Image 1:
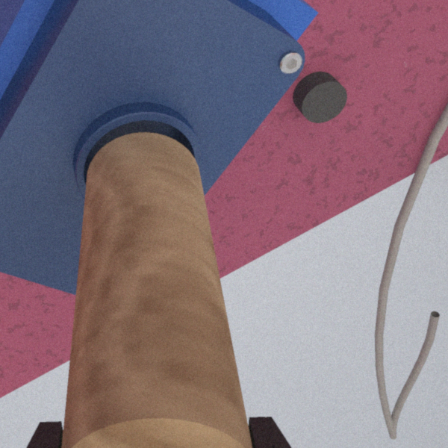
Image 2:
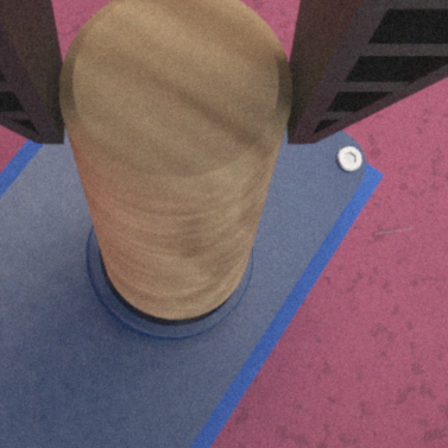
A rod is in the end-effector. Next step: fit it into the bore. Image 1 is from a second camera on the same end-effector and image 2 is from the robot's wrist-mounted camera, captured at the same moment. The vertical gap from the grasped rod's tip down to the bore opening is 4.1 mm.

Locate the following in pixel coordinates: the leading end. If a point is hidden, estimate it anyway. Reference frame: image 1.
[143, 177]

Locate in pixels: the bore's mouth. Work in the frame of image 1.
[139, 169]

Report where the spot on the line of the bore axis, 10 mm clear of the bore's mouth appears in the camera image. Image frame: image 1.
[147, 190]

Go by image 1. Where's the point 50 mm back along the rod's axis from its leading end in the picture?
[149, 312]

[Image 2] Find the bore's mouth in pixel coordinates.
[172, 251]

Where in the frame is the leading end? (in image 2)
[175, 248]

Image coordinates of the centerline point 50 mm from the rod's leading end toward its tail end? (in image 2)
[175, 172]

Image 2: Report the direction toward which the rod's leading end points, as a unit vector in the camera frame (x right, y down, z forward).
[0.00, 0.37, 0.93]

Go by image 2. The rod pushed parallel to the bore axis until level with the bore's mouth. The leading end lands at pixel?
[172, 251]

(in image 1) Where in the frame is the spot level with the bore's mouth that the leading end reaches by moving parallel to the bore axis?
[140, 169]

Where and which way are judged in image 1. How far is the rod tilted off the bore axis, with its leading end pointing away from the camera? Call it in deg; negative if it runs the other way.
5

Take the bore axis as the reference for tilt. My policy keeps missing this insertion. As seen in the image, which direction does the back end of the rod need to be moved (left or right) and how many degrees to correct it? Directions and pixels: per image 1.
Right, 9 degrees
